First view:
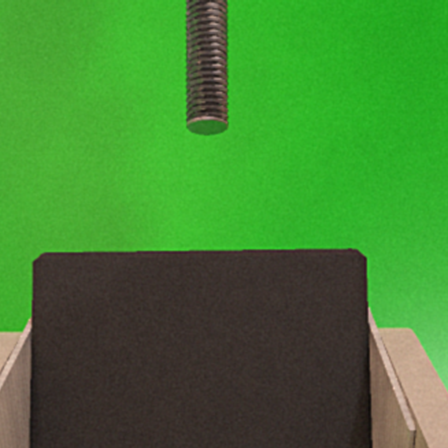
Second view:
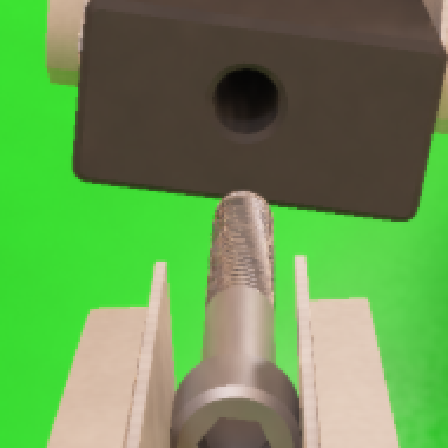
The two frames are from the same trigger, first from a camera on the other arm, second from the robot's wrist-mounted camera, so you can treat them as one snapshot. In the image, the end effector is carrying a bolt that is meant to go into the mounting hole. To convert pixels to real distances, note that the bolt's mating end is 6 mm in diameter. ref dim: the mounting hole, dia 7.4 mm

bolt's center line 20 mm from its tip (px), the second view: (240, 303)
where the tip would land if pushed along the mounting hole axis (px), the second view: (245, 152)
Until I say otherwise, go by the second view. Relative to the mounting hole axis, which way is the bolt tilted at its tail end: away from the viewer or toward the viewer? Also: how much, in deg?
0°
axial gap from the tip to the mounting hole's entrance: 20.5 mm
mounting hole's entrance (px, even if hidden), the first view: (211, 265)
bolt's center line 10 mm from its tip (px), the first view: (207, 58)
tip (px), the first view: (207, 127)
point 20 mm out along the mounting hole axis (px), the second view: (244, 163)
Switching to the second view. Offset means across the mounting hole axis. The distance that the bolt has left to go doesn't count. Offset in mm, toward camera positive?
-5.5 mm
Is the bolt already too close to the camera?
No
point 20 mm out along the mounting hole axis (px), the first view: (210, 115)
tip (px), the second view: (243, 218)
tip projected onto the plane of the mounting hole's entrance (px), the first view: (208, 274)
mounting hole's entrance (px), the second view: (246, 103)
